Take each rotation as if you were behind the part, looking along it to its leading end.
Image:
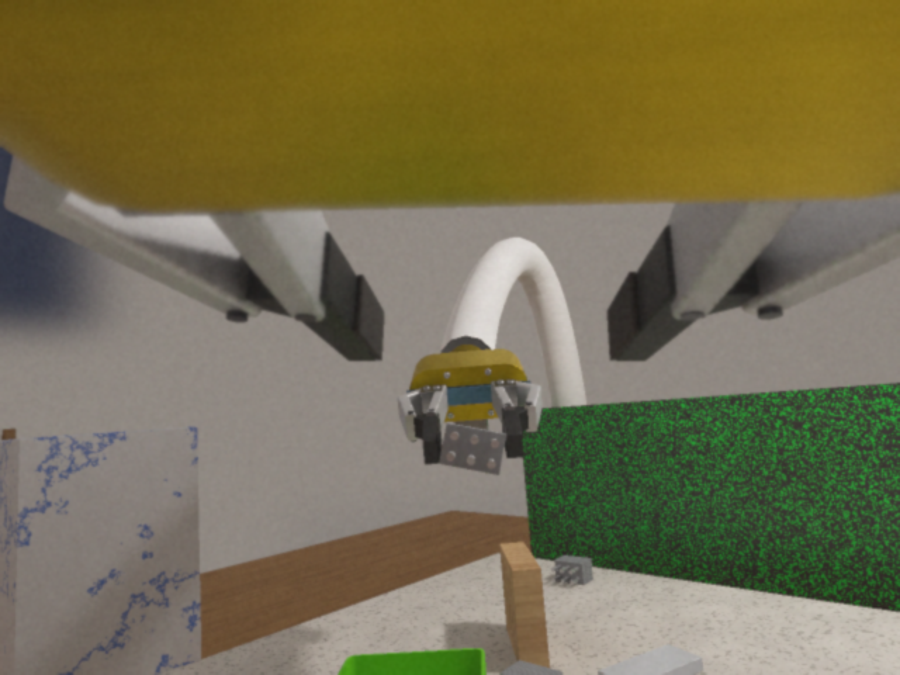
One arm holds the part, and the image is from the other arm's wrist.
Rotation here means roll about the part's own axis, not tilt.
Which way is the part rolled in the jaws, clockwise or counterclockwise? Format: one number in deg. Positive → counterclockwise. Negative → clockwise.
14.7
